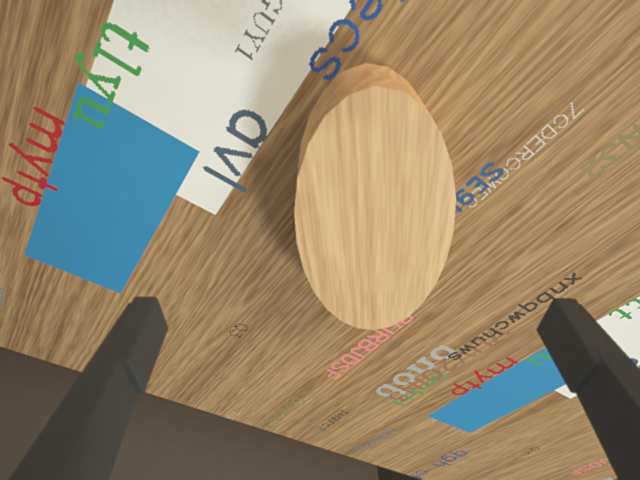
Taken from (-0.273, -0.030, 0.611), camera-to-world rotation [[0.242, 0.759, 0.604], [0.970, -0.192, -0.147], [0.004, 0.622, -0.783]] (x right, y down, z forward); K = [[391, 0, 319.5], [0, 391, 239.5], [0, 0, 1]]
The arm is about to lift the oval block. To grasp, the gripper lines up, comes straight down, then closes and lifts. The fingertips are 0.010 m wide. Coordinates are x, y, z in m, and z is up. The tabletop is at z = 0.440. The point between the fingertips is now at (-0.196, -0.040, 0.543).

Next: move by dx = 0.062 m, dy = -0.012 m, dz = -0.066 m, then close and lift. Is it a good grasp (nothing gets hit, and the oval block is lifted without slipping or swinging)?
No.

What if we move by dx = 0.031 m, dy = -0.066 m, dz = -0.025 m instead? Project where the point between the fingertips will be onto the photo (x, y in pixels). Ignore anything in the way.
(195, 345)

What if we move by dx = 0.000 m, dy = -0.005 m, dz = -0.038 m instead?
(330, 230)

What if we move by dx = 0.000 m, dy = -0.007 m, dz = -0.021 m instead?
(326, 264)

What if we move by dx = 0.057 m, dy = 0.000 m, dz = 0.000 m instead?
(385, 419)

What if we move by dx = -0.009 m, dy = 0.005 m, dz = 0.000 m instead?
(367, 287)

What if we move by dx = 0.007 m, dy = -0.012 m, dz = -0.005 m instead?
(315, 324)

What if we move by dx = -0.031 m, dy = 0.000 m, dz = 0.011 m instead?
(327, 249)

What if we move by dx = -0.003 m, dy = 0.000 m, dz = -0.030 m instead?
(345, 234)
